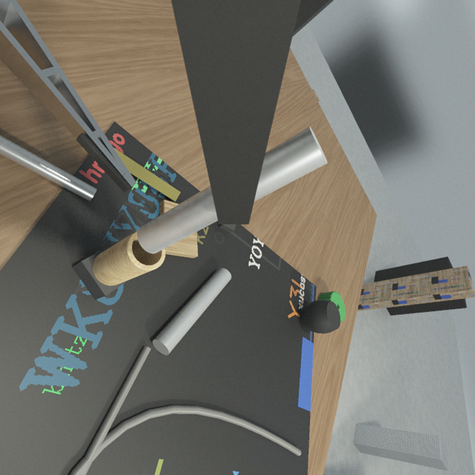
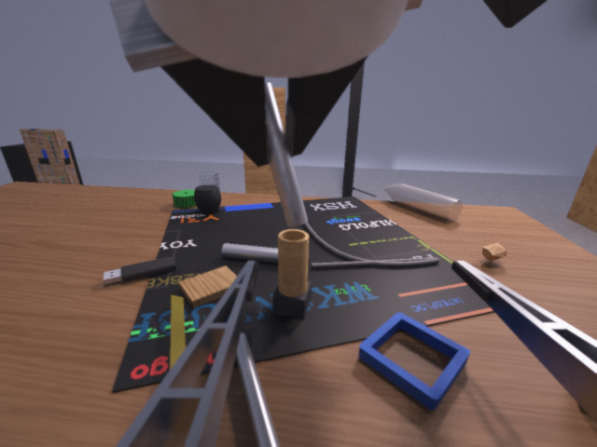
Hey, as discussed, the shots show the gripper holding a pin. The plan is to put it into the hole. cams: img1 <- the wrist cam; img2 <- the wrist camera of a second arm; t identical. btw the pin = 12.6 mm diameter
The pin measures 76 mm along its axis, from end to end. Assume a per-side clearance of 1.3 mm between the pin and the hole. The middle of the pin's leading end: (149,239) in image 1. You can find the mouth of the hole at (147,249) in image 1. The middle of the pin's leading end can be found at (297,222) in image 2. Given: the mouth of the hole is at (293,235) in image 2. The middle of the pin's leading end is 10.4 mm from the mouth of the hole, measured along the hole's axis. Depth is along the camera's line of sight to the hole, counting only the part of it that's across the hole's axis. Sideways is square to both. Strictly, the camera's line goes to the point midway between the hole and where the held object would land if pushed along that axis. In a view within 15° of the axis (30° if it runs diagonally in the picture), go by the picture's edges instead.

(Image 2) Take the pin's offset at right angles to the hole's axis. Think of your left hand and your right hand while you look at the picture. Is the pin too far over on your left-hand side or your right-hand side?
It's too far over on the right-hand side.

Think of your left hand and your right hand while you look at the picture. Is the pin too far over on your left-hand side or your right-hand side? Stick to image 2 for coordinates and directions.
It's too far over on the right-hand side.

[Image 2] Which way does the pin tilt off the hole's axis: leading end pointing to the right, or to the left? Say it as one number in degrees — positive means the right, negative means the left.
15.7

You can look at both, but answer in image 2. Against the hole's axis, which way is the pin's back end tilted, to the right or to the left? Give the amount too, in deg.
15.7° left

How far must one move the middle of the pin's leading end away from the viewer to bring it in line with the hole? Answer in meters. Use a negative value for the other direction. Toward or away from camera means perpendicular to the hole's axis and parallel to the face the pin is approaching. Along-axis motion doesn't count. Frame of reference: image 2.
0.0043

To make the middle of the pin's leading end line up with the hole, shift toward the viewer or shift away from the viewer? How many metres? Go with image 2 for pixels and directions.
0.0043 m away

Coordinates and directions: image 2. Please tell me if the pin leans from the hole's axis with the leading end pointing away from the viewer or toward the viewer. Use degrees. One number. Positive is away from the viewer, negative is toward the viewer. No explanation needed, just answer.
-4.2

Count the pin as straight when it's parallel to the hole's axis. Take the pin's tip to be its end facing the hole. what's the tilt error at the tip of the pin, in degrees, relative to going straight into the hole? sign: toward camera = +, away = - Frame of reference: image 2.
+4.2°
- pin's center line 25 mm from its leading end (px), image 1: (194,214)
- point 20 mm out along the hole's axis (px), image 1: (172,236)
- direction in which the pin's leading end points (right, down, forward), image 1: [-0.82, 0.39, 0.42]
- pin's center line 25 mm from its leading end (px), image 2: (286,182)
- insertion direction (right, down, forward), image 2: [-0.01, 0.91, 0.40]
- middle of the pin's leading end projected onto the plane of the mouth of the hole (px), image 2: (297,238)
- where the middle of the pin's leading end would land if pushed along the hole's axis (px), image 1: (137,246)
